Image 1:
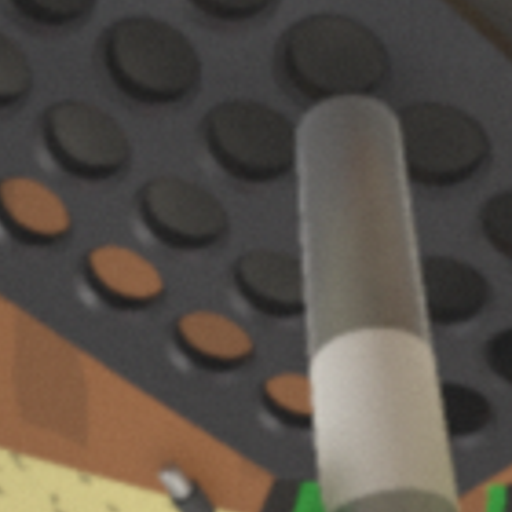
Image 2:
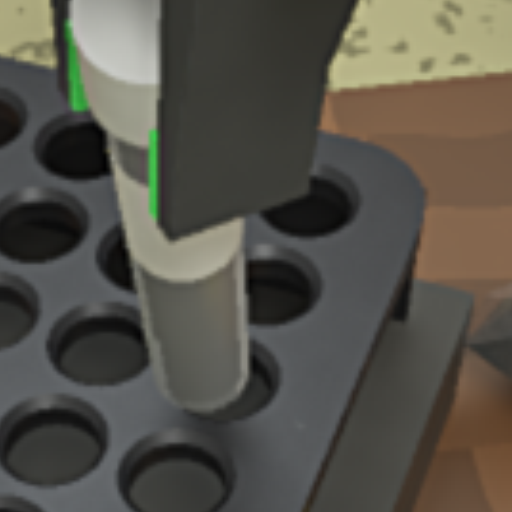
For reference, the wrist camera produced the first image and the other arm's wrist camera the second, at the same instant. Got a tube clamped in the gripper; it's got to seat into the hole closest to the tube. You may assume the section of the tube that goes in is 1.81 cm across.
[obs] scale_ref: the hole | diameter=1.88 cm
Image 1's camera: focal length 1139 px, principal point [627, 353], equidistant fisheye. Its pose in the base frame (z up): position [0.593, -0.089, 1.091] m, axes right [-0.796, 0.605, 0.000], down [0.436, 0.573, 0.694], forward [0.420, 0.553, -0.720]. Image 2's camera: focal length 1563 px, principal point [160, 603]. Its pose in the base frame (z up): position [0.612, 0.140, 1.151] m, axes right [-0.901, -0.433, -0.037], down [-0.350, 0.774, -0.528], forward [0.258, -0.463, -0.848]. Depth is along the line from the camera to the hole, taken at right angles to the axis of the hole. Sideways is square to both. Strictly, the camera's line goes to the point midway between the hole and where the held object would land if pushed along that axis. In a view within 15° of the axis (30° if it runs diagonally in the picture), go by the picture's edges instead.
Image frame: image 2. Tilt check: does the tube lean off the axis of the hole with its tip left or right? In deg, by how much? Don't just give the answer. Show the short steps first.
Tip at [201, 369]
50 mm back along its center line: [185, 237]
If it were straight, that would be at [196, 166]
The difference has a component of 11.6 px left
At about 6.25 px/mm, that's 11.6 / 6.25 = 1.9 mm
Its back end leans asin(1.9 / 50) = 2° that way, so its tip points right
Final answer: right, 2 degrees

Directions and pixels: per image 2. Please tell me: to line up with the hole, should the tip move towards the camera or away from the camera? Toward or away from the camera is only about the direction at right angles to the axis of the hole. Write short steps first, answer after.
Image 2: tip at [201, 369], hole at [223, 376]
Image 1: tip at [347, 131], hole at [331, 68]
Let g be the gap along the axis, d the offset away from image 2's camera, and s the offset to the right in image 2
s ≈ -4.3 mm
In image 2 it looks 1.4 mm out along the axis: 0.64 g + 0.76 d + 0.01 s = 1.4
In image 1 it looks 7.2 mm across the axis (right is positive): -1.0 d - 0.01 s = 7.2
Solving: g = 10.8 mm, d = -7.2 mm
Final answer: away

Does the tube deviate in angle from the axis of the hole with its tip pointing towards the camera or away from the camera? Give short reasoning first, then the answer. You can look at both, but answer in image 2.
If it were straight, the tube would be seen about 40° from end-on
It's seen about 24° from end-on
Its back end leans 40 - 24 = 16° towards the camera, so its tip points away from the camera
Final answer: away

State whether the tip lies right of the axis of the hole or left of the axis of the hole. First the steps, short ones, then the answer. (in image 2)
Tip at [201, 369], hole at [223, 376]
Gap along the axis ≈ 10.7 mm
Pushed straight in, it lands at [201, 405]
Its miss has a component of 22.0 px left
Scale that way ≈ 5.11 px/mm
Offset = 22.0 / 5.11 = 4.3 mm
Final answer: left
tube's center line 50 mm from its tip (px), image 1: [370, 352]
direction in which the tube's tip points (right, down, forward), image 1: [-0.23, -0.78, 0.58]
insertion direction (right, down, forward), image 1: [0.00, -0.69, 0.72]
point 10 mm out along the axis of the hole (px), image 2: [223, 342]
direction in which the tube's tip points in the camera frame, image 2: [0.07, 0.27, 0.96]
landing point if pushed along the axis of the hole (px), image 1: [359, 100]

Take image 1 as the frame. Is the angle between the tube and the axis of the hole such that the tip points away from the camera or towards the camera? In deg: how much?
towards, 2 degrees

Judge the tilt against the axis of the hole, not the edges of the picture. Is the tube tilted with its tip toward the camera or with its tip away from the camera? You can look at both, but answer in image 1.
It's tilted 2° with its tip toward the camera.

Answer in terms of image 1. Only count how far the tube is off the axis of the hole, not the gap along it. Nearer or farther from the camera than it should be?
farther

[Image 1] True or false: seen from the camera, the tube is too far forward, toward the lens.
False
